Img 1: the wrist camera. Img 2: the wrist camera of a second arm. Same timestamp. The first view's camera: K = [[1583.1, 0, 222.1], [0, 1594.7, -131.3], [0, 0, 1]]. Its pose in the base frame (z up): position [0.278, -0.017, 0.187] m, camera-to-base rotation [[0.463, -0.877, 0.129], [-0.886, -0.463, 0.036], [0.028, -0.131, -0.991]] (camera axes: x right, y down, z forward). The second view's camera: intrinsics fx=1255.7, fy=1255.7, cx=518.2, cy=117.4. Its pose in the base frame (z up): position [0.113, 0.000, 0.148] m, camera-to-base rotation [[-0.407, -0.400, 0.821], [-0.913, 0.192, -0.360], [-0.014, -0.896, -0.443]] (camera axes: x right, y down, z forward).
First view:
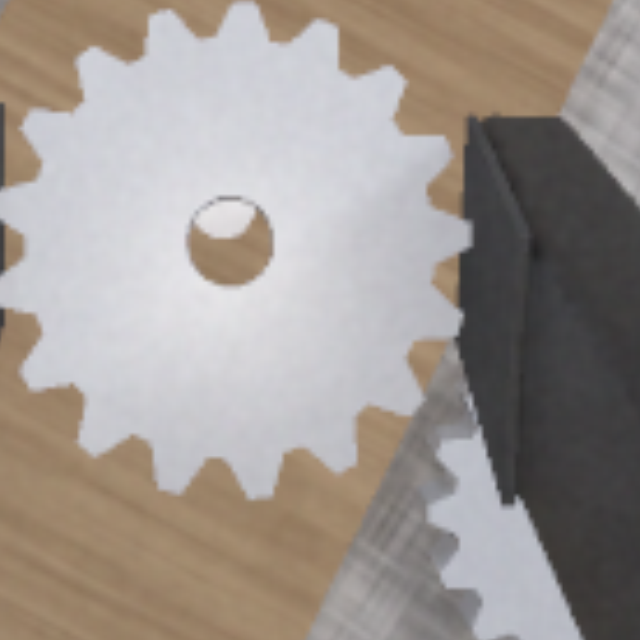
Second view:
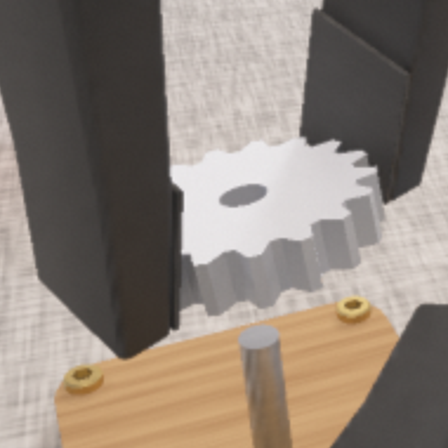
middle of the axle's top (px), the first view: (223, 205)
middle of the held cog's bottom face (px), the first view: (230, 243)
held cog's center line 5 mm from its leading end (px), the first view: (230, 242)
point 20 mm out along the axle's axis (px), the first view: (230, 225)
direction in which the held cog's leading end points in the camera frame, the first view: [0.00, 0.25, 0.97]
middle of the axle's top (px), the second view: (258, 336)
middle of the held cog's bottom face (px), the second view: (255, 243)
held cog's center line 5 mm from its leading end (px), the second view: (247, 212)
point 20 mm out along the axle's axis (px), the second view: (243, 221)
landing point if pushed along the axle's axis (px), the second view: (267, 340)
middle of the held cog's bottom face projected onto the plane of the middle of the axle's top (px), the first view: (224, 225)

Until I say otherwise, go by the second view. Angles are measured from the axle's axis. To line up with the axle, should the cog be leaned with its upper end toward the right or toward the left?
Its upper end should be leaned toward the right.

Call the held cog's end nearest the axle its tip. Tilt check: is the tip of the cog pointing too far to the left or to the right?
right

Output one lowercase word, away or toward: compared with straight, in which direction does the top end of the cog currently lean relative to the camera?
away

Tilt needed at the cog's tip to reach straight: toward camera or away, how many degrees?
Away, 4°

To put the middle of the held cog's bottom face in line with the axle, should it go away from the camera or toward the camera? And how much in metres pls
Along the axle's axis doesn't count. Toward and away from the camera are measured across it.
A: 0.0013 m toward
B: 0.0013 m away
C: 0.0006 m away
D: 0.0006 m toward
B

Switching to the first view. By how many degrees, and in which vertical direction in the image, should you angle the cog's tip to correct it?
7° up

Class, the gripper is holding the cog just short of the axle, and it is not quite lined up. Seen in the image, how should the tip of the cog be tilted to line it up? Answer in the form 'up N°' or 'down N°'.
up 7°

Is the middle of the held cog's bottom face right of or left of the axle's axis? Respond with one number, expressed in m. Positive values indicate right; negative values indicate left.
0.0001
